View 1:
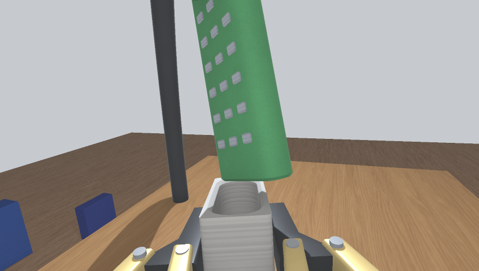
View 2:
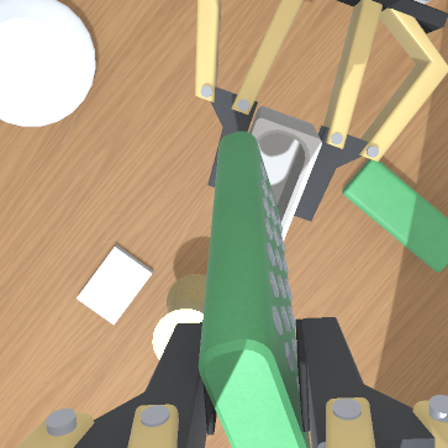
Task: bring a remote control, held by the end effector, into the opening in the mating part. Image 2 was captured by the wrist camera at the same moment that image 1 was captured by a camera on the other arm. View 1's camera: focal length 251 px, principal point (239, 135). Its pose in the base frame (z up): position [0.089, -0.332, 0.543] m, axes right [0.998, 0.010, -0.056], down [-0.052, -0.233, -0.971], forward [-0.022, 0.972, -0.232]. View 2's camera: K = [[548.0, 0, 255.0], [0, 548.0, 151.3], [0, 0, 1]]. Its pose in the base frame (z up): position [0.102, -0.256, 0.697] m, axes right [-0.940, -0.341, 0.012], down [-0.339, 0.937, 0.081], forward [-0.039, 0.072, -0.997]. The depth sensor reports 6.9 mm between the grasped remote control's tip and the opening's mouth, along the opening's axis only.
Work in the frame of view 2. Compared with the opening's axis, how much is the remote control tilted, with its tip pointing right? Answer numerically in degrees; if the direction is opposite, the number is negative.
-3

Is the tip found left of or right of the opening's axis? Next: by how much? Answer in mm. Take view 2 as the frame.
left, 6.4 mm

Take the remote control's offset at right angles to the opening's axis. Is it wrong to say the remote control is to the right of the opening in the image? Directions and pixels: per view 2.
Yes

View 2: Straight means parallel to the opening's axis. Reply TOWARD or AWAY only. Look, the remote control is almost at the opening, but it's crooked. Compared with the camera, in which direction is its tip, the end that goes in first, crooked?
TOWARD

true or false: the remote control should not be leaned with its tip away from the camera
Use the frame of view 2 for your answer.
false

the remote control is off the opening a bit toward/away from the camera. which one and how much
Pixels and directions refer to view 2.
toward, 5.9 mm

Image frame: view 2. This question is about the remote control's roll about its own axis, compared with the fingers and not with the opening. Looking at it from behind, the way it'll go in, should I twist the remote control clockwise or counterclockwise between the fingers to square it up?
clockwise

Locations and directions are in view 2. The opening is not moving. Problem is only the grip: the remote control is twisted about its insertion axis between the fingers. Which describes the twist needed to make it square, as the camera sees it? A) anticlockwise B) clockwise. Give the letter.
B

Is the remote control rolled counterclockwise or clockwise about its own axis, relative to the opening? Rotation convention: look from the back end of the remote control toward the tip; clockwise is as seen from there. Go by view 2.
counterclockwise
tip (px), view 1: (253, 178)
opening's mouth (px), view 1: (237, 192)
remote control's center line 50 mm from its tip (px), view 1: (234, 66)
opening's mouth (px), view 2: (266, 192)
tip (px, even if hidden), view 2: (249, 181)
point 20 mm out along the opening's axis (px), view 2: (266, 209)
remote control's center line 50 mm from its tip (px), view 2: (252, 259)
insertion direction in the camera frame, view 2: [0.02, -0.21, 0.98]
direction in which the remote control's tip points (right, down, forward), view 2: [-0.03, -0.39, 0.92]
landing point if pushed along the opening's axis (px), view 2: (250, 176)
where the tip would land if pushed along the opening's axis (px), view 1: (254, 193)
